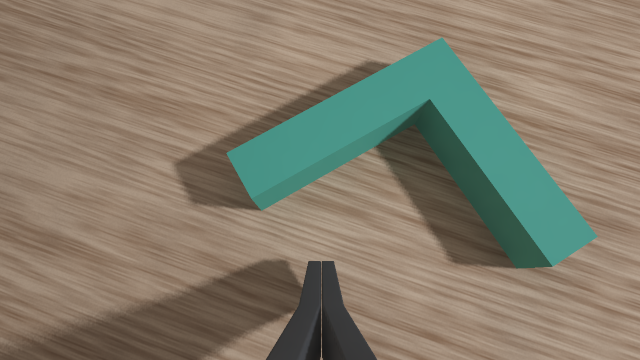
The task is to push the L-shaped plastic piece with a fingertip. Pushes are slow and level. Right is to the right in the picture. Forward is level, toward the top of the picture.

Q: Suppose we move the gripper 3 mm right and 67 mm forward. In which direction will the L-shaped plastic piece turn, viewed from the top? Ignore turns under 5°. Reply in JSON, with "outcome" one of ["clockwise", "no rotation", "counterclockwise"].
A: {"outcome": "clockwise"}

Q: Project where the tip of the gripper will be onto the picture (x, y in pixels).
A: (327, 121)

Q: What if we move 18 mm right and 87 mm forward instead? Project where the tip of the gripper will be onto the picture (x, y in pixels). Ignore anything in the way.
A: (361, 78)

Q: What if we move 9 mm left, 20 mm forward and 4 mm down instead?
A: (298, 231)
